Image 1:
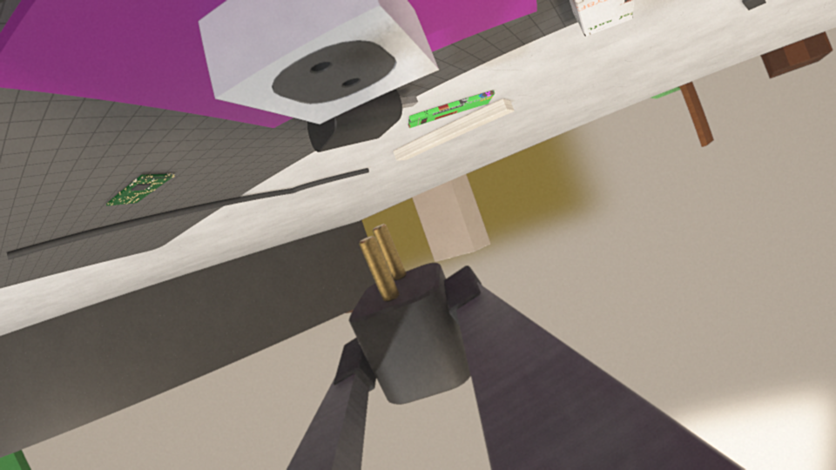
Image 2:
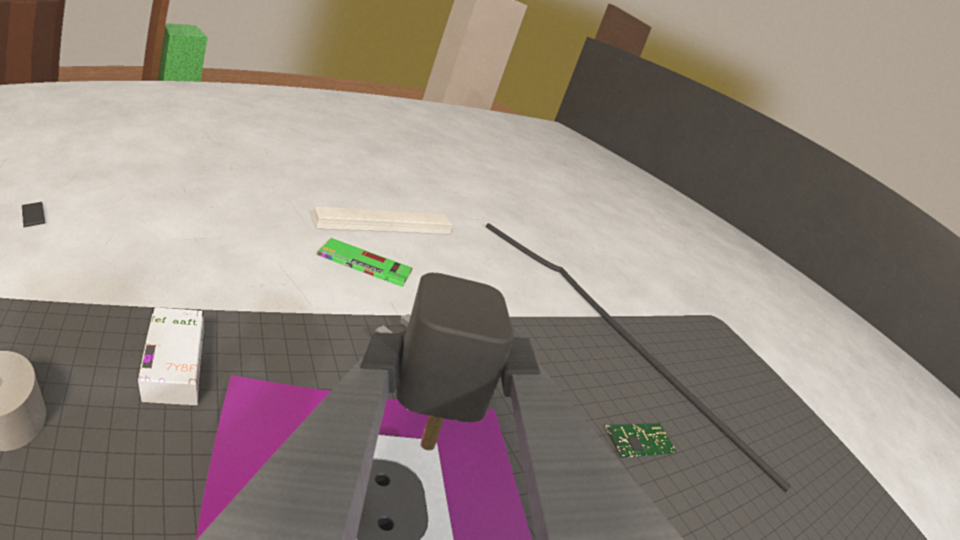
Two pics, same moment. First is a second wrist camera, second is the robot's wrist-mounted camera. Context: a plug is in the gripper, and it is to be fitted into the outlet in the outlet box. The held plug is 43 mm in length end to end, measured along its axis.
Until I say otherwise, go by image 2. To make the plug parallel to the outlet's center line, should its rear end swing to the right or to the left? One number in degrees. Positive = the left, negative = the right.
-3
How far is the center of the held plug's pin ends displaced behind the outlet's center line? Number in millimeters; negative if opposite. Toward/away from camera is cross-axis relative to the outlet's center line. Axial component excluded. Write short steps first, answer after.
Image 2: tip at x=427, y=425, outlet at x=384, y=501
Image 1: tip at x=373, y=232, outlet at x=337, y=75
Let g be the gap along the axis, d the offset away from image 2's camera, and s the offset to the right in image 2
s ≈ 4.5 mm
In image 2 it looks 26.0 mm out along the axis: 0.56 g + 0.83 d - 0.02 s = 26.0
In image 1 it looks 41.4 mm out along the axis: 0.92 g + 0.38 d - 0.01 s = 41.4
Solving: g = 44.5 mm, d = 1.4 mm
So: +1.4
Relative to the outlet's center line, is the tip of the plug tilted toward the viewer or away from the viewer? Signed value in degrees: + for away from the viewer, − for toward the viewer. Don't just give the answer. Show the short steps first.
If it were straight, the plug would be seen about 44° from end-on
It's seen about 51° from end-on
Its rear end leans 51 - 44 = 7° away from the viewer, so its tip points toward the viewer
So: -7
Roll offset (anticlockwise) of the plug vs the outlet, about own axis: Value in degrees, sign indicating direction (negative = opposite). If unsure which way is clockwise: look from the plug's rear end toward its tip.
-9
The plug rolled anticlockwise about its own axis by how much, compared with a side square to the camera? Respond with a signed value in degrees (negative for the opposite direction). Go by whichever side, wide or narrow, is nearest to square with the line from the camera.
+10
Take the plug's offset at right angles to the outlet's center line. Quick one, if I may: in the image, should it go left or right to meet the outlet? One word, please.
left
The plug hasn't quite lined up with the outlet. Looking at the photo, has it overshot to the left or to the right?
It has overshot to the right.
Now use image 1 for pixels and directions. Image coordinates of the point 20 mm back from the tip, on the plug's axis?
x=401, y=299
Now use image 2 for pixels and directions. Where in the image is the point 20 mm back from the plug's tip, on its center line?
x=443, y=372
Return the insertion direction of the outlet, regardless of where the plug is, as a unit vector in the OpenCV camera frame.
[-0.32, 0.83, 0.46]
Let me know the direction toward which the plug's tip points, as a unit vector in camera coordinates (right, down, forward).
[-0.28, 0.89, 0.35]
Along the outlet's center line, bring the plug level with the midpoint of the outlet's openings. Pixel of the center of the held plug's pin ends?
x=397, y=501
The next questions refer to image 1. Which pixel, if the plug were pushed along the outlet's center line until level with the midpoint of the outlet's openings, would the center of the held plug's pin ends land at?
x=322, y=83
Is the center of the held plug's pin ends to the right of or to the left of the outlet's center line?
Left
